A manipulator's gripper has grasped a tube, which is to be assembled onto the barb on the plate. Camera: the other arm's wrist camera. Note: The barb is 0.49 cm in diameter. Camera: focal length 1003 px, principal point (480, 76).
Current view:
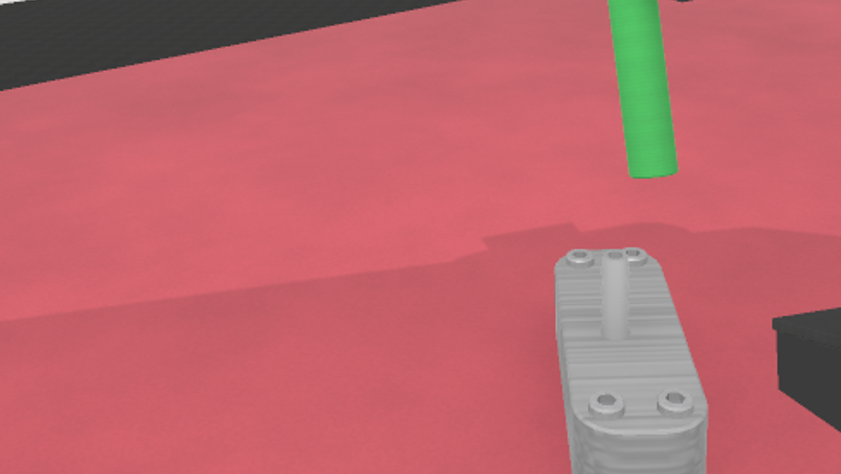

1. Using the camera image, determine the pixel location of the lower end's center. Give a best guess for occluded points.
(653, 174)
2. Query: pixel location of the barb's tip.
(615, 255)
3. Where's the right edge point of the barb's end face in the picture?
(627, 255)
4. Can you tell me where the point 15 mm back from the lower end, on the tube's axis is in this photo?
(642, 79)
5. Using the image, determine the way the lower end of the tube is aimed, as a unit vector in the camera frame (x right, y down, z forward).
[0.12, 0.99, 0.01]
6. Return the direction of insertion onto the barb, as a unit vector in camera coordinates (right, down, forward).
[0.04, 0.96, 0.29]
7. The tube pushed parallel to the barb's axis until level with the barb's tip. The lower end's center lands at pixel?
(652, 265)
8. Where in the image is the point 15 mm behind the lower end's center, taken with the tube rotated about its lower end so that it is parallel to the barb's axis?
(655, 83)
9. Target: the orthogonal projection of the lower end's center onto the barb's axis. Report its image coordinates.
(615, 166)
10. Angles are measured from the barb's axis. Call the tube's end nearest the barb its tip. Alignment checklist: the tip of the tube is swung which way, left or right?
right
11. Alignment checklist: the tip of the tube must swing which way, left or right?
left
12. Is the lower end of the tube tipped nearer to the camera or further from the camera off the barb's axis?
nearer
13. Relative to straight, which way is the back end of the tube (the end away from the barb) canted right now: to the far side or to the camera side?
Far side
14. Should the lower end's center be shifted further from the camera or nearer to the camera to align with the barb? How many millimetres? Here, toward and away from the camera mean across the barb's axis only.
3 mm further
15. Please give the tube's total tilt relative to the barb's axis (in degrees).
17
